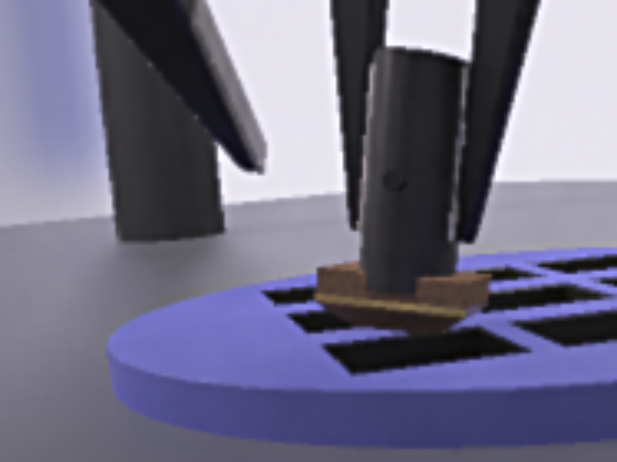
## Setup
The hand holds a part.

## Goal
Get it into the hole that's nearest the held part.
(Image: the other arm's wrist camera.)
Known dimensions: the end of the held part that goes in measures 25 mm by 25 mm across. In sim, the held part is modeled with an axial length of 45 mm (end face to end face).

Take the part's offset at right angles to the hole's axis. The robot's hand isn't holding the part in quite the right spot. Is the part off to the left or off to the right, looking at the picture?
It's off to the left.
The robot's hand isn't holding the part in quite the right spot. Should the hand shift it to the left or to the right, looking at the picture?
It should shift it to the right.
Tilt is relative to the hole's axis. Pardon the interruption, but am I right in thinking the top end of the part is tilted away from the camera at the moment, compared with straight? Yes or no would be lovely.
Yes
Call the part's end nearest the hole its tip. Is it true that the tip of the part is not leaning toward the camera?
No
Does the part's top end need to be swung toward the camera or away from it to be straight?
The top end needs to be swung toward the camera.
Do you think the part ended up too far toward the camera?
No
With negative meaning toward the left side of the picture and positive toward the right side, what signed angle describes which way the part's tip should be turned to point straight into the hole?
+9°
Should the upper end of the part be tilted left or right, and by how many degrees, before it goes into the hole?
Left, 9 degrees
